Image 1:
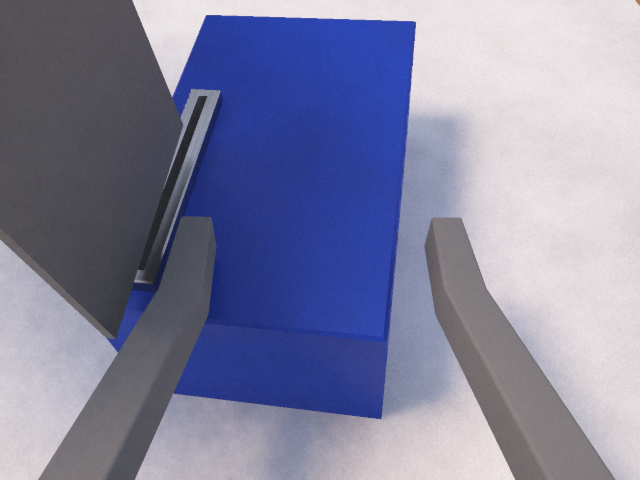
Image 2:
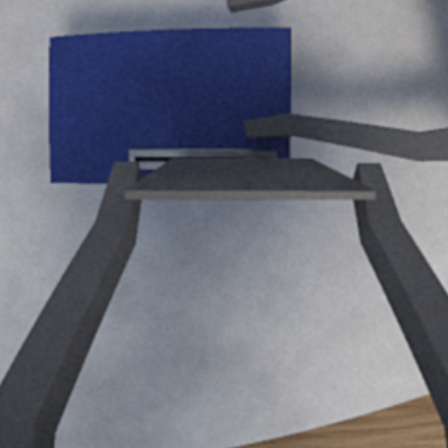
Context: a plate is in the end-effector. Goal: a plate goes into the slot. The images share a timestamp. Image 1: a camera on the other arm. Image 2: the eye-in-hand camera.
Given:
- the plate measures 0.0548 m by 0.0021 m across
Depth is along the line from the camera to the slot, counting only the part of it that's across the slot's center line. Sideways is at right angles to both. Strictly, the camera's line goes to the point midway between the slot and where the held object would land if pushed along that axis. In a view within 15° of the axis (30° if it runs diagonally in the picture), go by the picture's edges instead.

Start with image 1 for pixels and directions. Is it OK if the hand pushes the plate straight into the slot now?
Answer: No. Swing the plate's tail end 3 degrees to the right and 5 degrees away from the viewer, pivoting on its tip. Shift the plate 10 mm to the right and 14 mm away from the viewer. Then push it straight in.
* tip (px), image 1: [148, 221]
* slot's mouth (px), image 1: [174, 173]
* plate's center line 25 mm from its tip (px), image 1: [104, 150]
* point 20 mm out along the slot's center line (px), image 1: [149, 111]
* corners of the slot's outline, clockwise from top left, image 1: [198, 95], [207, 96], [144, 270], [133, 269]
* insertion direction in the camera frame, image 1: [0.07, 0.56, 0.82]
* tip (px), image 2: [242, 160]
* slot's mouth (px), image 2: [200, 159]
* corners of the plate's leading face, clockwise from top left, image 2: [173, 157], [310, 158], [310, 163], [173, 162]
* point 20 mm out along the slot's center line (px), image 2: [191, 163]
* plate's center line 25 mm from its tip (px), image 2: [244, 166]
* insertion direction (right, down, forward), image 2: [0.08, -0.14, 0.99]
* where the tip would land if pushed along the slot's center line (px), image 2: [243, 159]
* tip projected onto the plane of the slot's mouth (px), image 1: [153, 231]

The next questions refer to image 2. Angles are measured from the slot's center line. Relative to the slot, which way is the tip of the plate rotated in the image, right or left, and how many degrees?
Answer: Left, 6 degrees

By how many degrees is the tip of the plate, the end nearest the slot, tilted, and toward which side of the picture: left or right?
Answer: 6° to the left
